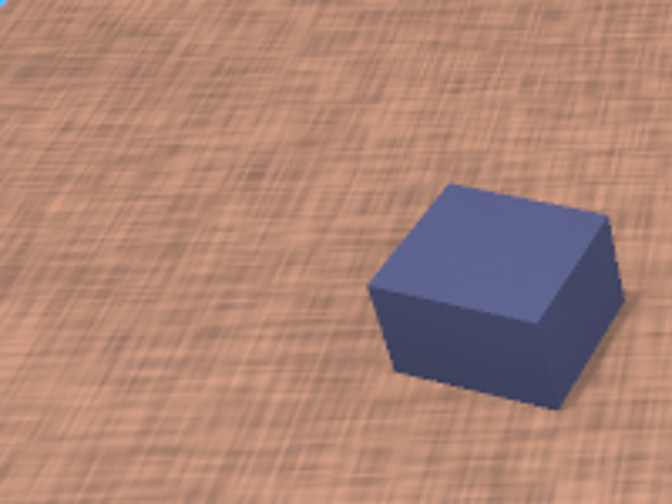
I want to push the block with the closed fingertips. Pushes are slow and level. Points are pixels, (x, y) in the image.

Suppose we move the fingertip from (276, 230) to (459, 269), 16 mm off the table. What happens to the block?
It slides along with almost no turn.
